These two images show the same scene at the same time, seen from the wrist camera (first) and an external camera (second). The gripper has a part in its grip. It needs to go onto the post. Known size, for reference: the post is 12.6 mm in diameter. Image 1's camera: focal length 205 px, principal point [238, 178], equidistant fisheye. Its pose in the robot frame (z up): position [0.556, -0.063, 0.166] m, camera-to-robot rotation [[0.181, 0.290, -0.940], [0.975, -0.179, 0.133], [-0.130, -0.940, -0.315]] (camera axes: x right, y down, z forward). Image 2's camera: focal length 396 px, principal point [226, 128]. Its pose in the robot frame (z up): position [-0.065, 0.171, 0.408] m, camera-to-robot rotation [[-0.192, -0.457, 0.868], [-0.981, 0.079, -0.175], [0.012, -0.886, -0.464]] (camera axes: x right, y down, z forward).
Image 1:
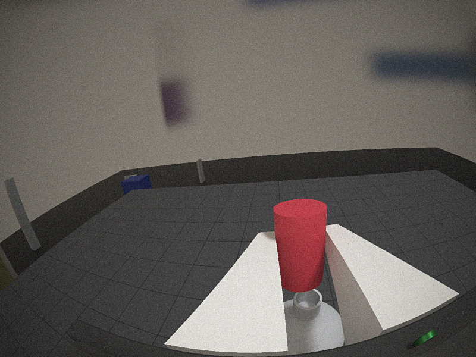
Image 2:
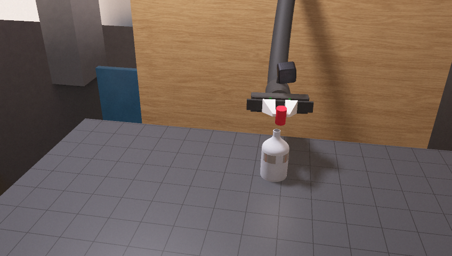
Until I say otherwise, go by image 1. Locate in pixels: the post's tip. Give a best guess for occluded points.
[308, 298]

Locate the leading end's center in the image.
[299, 277]

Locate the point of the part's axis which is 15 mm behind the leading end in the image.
[300, 244]

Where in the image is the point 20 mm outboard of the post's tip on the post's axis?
[312, 266]

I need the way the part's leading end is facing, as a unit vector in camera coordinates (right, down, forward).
[0.12, 0.98, 0.18]

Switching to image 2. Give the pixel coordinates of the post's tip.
[276, 130]

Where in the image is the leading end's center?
[280, 122]

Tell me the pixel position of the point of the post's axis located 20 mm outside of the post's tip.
[277, 120]

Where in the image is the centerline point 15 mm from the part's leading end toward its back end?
[280, 115]

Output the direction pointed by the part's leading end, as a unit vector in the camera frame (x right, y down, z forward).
[0.00, 0.81, 0.59]

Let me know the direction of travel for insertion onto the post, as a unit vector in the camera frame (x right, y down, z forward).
[-0.01, 0.89, 0.46]

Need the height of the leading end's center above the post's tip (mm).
14.7

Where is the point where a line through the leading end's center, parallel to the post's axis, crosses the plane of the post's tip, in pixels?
[279, 130]

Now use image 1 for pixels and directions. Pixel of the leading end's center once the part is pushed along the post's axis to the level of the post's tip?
[298, 300]

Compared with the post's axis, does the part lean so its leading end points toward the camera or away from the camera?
toward

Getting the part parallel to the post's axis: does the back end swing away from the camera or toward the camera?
toward
